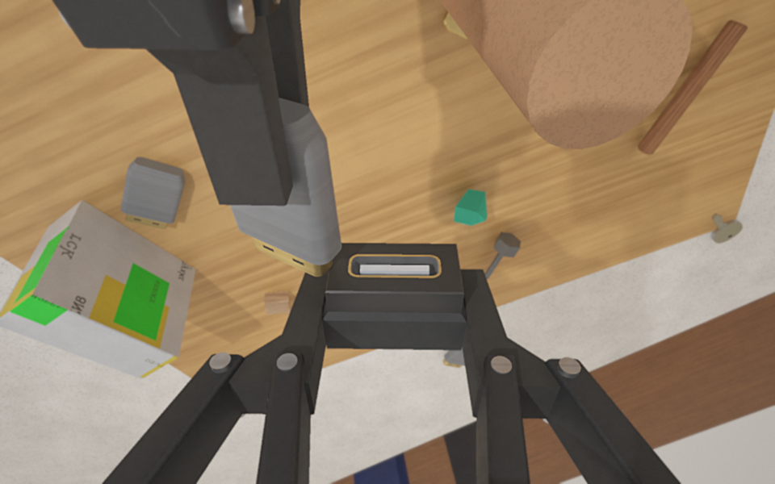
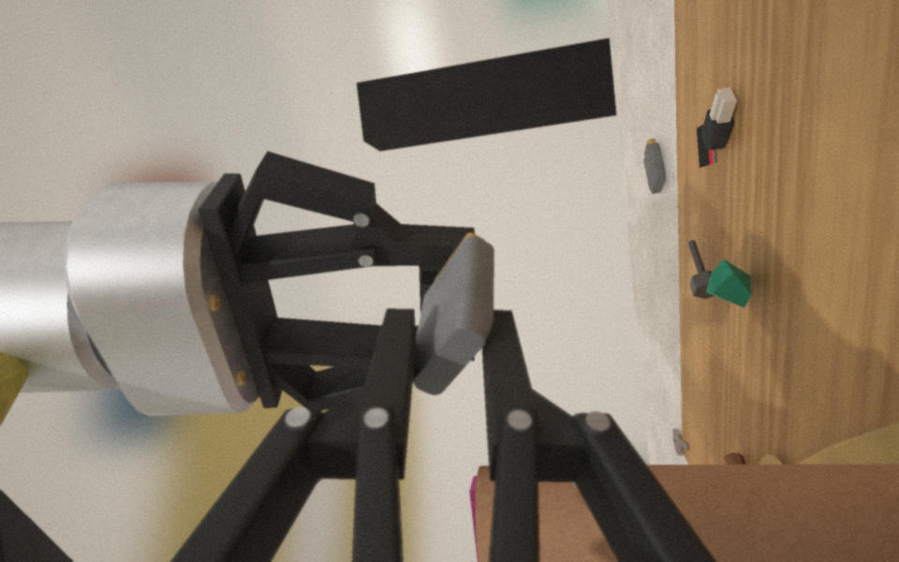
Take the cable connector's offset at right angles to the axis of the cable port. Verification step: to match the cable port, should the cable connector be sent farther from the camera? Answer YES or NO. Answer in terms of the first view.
NO
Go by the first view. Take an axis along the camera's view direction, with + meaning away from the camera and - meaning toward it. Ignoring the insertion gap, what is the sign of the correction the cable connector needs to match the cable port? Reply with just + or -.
-
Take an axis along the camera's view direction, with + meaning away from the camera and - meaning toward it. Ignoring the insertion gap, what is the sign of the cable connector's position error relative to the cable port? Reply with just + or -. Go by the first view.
+
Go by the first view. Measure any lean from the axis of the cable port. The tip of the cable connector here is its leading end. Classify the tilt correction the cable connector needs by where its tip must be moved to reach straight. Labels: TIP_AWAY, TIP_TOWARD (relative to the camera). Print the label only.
TIP_TOWARD
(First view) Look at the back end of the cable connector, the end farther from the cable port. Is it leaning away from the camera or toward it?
Toward it
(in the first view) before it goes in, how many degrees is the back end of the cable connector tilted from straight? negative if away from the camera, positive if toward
+2°
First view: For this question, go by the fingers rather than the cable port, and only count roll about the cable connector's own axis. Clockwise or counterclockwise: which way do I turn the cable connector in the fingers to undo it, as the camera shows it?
counterclockwise
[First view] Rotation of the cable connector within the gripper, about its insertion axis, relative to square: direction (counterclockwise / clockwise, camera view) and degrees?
clockwise, 29°
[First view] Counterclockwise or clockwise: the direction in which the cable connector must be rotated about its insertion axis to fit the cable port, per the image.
counterclockwise
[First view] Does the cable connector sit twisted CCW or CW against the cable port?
It sits twisted 29° CW.
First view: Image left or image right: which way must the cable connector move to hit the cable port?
Image right
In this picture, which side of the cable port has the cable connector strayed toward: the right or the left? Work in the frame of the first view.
It has strayed toward the left.
